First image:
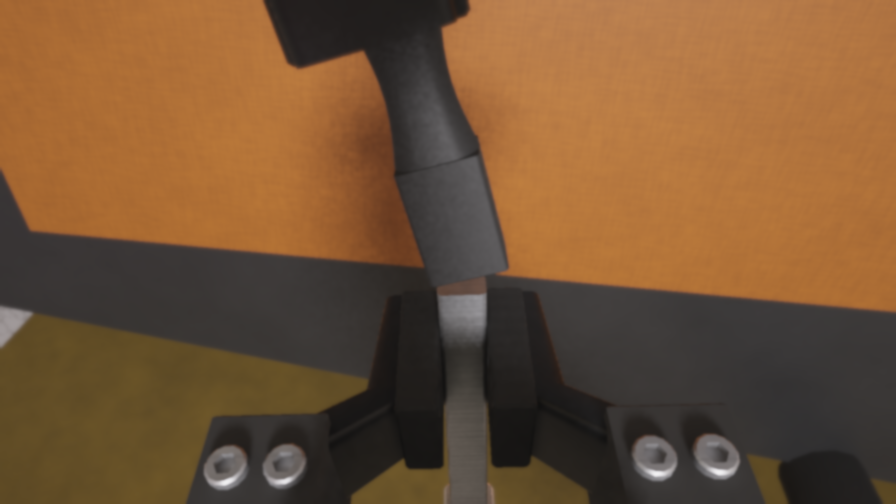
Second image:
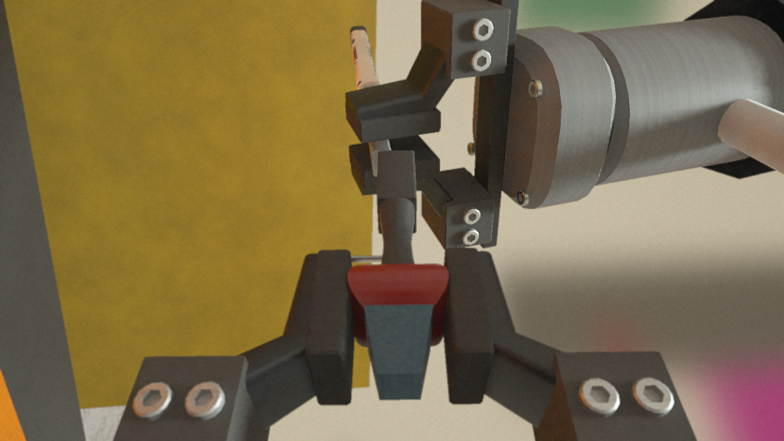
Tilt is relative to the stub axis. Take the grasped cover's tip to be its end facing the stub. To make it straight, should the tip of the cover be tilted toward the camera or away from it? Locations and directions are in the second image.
The tip should be tilted 12.2° away from the camera.

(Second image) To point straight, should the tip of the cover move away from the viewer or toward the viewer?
away

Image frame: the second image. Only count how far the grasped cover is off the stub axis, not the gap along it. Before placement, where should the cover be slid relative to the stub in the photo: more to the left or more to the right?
It should be slid more to the left.

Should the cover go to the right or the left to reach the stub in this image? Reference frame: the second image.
The left

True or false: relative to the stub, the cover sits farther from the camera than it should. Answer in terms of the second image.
False

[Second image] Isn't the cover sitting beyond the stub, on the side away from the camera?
No

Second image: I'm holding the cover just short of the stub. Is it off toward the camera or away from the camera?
It's off toward the camera.

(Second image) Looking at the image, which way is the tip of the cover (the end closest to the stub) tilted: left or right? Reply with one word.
right

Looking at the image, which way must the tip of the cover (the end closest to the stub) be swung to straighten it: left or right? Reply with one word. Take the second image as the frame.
left
